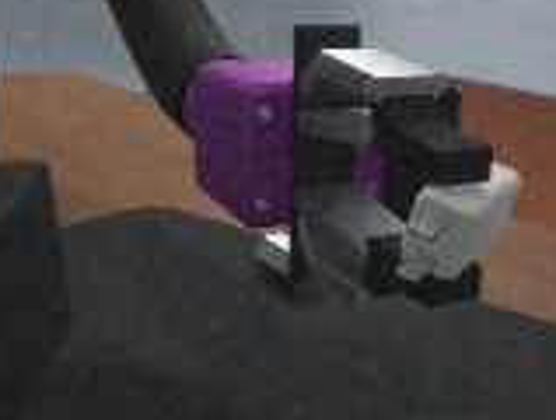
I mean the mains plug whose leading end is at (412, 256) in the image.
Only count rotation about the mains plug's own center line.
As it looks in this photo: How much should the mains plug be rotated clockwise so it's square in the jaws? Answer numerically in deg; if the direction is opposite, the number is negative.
-15
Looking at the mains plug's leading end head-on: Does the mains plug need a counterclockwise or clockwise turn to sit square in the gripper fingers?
counterclockwise
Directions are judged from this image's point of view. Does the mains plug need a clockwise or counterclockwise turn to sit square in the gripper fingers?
counterclockwise
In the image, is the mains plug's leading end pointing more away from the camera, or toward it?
toward
